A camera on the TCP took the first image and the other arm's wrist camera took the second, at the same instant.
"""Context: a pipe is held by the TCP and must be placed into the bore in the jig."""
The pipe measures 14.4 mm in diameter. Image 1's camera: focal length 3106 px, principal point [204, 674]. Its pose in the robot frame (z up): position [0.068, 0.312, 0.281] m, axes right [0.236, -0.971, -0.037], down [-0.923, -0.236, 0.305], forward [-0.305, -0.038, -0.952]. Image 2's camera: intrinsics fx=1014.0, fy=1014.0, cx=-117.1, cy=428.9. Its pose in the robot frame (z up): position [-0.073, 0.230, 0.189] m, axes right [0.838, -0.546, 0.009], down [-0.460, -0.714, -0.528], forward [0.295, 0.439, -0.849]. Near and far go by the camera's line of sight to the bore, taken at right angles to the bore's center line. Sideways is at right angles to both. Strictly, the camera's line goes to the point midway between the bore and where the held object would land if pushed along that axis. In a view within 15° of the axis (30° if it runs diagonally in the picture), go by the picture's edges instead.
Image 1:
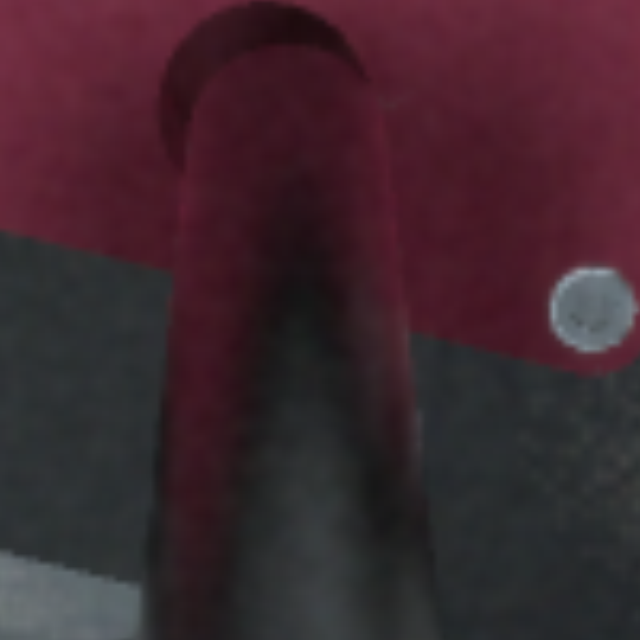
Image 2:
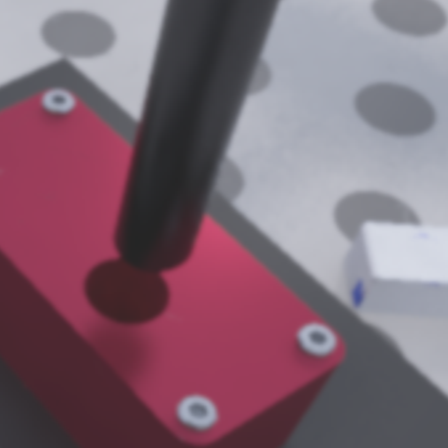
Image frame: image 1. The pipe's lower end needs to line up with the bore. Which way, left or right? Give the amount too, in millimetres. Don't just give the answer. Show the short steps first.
Tip at [286, 141], bore at [264, 109]
Gap along the axis ≈ 15.9 mm
Pushed straight in, it lands at [289, 112]
Its miss has a component of 24.8 px right
Scale that way ≈ 12.86 px/mm
Offset = 24.8 / 12.86 = 1.9 mm
=> left, 1.9 mm
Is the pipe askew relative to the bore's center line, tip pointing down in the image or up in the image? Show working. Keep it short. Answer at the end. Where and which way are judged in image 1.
Tip at [286, 141]
50 mm back along its center line: [287, 367]
If it were straight, that would be at [276, 265]
The difference has a component of 103.4 px down in the image
At about 17.05 px/mm, that's 103.4 / 17.05 = 6.1 mm
Its tail end leans asin(6.1 / 50) = 7° that way, so its tip points up in the image
=> up
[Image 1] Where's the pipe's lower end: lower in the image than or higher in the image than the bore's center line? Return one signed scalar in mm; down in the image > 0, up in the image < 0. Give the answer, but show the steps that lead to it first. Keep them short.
Tip at [286, 141], bore at [264, 109]
Gap along the axis ≈ 15.9 mm
Pushed straight in, it lands at [289, 112]
Its miss has a component of 2.9 px down in the image
Scale that way ≈ 12.96 px/mm
Offset = 2.9 / 12.96 = 0.2 mm
=> 0.2
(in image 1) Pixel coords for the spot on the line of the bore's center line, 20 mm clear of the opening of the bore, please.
[259, 146]
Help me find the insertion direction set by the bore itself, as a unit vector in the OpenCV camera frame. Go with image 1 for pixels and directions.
[0.04, -0.31, 0.95]
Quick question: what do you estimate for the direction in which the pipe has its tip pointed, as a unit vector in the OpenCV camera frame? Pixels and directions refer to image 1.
[0.02, -0.42, 0.91]
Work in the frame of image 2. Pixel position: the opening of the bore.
[126, 290]
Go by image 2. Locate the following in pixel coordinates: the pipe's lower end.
[153, 239]
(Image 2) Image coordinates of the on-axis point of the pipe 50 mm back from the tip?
[218, 12]
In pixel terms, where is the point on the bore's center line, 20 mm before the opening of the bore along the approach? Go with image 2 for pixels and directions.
[150, 217]
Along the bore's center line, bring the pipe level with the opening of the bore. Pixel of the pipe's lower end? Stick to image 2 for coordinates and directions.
[134, 296]
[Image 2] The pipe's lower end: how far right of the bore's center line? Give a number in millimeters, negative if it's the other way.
1.7
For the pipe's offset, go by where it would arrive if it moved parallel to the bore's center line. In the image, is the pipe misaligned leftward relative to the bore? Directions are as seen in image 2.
No
